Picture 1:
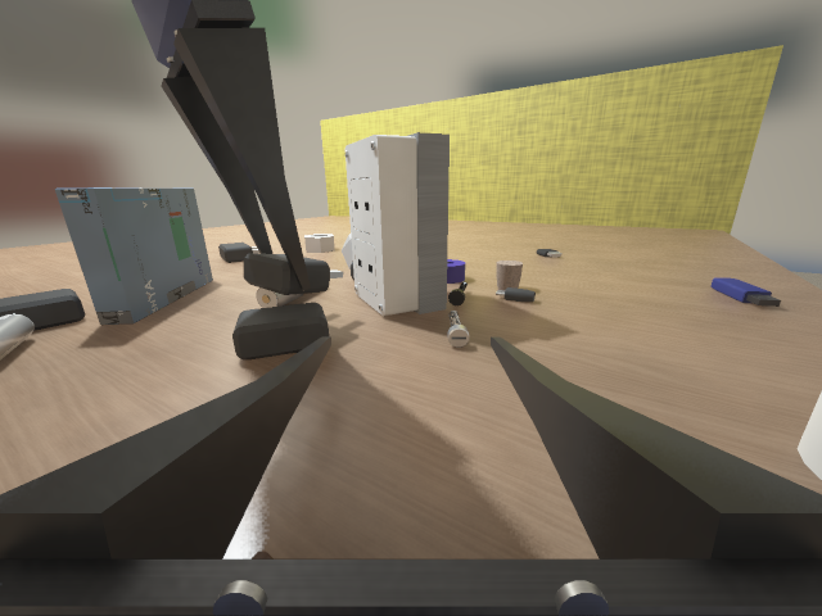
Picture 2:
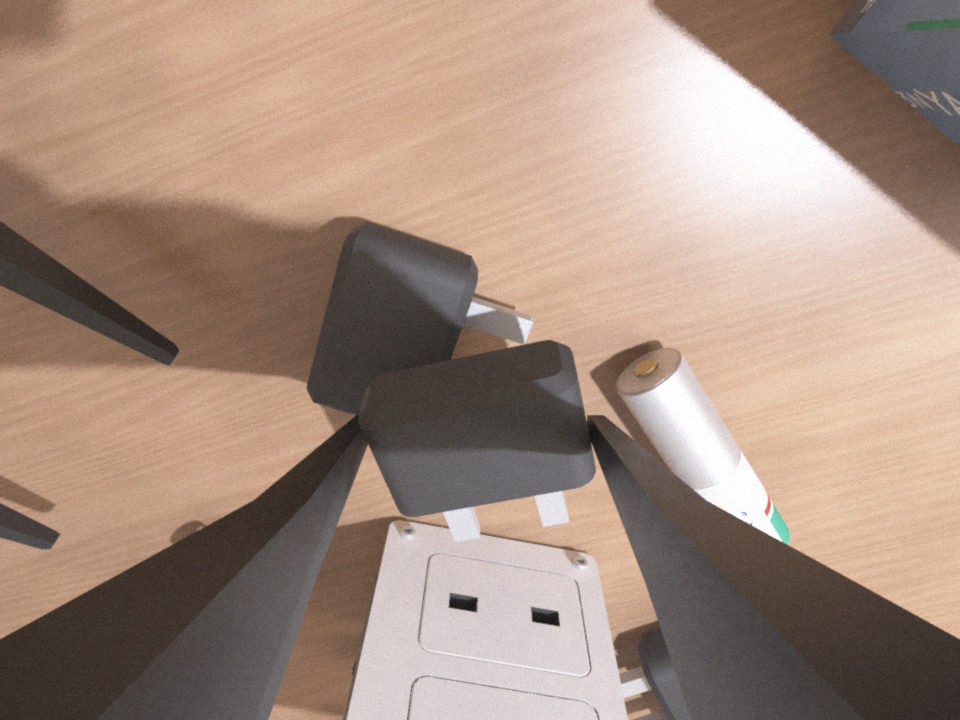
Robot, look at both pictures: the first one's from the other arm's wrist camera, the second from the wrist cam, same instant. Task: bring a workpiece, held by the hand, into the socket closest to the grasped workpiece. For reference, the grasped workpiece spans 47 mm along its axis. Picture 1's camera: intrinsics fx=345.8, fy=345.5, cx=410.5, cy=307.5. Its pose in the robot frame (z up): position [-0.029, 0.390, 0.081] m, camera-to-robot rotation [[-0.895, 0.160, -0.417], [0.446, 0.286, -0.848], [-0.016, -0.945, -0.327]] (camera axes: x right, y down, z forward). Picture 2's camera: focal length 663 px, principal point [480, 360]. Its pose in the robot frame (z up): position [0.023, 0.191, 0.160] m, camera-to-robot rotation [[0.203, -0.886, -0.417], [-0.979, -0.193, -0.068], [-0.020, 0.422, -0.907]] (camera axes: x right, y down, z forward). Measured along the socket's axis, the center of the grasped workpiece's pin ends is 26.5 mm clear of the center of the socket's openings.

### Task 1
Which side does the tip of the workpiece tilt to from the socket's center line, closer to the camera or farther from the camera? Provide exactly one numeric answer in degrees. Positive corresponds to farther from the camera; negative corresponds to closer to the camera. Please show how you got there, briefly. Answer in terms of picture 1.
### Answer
If it were straight, the workpiece would be seen about 78° from end-on
It's seen about 51° from end-on
Its tail end leans 78 - 51 = 27° closer to the camera, so its tip points farther from the camera
=> 27

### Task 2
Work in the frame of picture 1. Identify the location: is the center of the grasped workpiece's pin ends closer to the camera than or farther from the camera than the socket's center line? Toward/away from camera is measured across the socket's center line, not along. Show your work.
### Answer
Picture 1: tip at [329, 271], socket at [365, 265]
Picture 2: tip at [511, 527], socket at [504, 609]
Let g be the gap along the axis, d the offset away from picture 1's camera, and s the offset downward in picture 1
s ≈ 1.2 mm
In picture 1 it looks 23.9 mm out along the axis: 0.95 g + 0.31 d = 23.9
In picture 2 it looks -4.1 mm across the axis (right is positive): 0.9 d - 0.44 s = -4.1
Solving: g = 26.5 mm, d = -4.0 mm
=> closer
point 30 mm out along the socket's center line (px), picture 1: [322, 270]
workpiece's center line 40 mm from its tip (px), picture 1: [274, 273]
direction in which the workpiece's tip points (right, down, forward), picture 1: [0.61, -0.10, 0.79]
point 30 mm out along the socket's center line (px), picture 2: [531, 519]
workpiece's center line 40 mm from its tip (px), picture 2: [471, 402]
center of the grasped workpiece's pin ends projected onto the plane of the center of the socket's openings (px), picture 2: [488, 606]
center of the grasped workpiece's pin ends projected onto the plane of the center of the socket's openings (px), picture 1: [367, 267]
